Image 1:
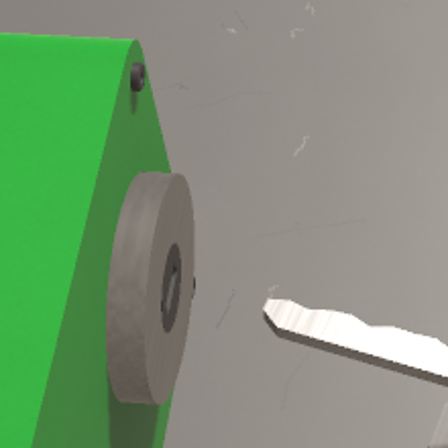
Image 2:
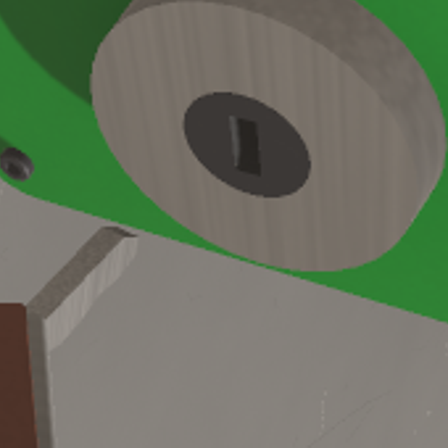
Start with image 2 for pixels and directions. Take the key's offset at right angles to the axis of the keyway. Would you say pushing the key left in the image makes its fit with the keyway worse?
Yes

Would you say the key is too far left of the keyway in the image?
Yes

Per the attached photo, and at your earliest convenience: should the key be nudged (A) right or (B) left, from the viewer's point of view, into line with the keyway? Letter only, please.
A

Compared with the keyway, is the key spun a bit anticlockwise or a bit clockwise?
clockwise

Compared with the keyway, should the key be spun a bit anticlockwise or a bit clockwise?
anticlockwise

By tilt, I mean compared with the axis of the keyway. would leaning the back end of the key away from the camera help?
yes

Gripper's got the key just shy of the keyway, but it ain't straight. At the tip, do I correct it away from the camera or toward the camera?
Toward

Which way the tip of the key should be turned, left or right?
It should be turned to the left.

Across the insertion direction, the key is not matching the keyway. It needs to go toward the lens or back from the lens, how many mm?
Toward the lens, 2.4 mm.

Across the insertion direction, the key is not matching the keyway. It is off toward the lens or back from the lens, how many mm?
Back from the lens, 2.4 mm.

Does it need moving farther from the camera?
No.
